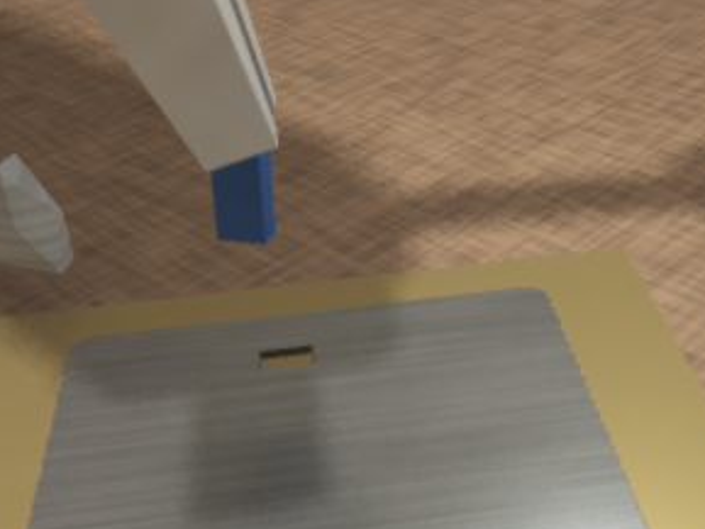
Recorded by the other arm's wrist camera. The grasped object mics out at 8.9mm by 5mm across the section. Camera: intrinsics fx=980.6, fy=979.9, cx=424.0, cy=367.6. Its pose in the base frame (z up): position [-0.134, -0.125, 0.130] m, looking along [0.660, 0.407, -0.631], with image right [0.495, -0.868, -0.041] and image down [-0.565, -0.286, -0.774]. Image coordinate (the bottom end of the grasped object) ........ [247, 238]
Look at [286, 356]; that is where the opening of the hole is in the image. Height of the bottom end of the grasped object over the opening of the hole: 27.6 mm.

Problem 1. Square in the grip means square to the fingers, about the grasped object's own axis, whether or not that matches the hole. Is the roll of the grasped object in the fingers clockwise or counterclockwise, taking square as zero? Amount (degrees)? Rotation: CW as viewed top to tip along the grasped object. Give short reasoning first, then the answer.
Across its tip, its midline runs from [223, 236] to [271, 240]
Square in the fingers, that would run from [221, 239] to [272, 237]
So it's rolled about 21° clockwise
=> 21° clockwise
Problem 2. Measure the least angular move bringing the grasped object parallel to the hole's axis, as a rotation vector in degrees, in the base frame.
[3, -11, 0]
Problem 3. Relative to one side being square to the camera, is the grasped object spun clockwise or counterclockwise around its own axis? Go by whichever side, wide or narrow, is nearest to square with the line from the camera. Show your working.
Across its tip, its midline runs from [223, 236] to [271, 240]
Square to the camera, that would run from [221, 239] to [272, 236]
So it's rolled about 24° clockwise
=> clockwise
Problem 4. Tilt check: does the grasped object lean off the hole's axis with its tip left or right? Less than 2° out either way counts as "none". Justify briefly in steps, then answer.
Tip at [247, 238]
10 mm back along its center line: [242, 182]
If it were straight, that would be at [237, 187]
The difference has a component of 5.0 px right
At about 5.99 px/mm, that's 5.0 / 5.99 = 0.8 mm
Its top leans asin(0.8 / 10) = 5° that way, so its tip points left
=> left
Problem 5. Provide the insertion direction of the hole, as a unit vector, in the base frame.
[0.00, 0.00, -1.00]
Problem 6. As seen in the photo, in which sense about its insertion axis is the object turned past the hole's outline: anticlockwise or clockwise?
clockwise
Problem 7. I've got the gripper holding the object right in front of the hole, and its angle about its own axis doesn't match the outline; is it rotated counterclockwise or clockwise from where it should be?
It's rotated 21° clockwise from where it should be.
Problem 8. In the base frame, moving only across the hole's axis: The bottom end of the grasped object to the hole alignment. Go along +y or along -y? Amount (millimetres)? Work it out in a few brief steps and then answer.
Move right ≈ 3.3 mm, along [0.67, -0.74, 0.00]
Move to the far side ≈ 0.5 mm, along [0.74, 0.67, 0.00]
y: 3.3 × -0.74 + 0.5 × 0.67 = -2.1 mm
=> 2.1 mm -y
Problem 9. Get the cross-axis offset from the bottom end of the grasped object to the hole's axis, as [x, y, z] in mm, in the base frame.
[2.6, -2.1, 0.0]
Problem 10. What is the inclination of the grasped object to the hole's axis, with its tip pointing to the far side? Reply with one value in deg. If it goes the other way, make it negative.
-10
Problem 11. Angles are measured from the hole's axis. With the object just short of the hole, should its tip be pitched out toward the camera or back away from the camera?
Back away from the camera
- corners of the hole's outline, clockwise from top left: [259, 350], [311, 343], [313, 363], [259, 370]
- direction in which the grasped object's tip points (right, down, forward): [0.00, 0.88, 0.47]
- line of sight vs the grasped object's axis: 70°
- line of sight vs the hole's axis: 52°
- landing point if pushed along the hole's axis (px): [269, 361]
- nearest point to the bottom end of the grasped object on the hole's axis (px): [265, 234]
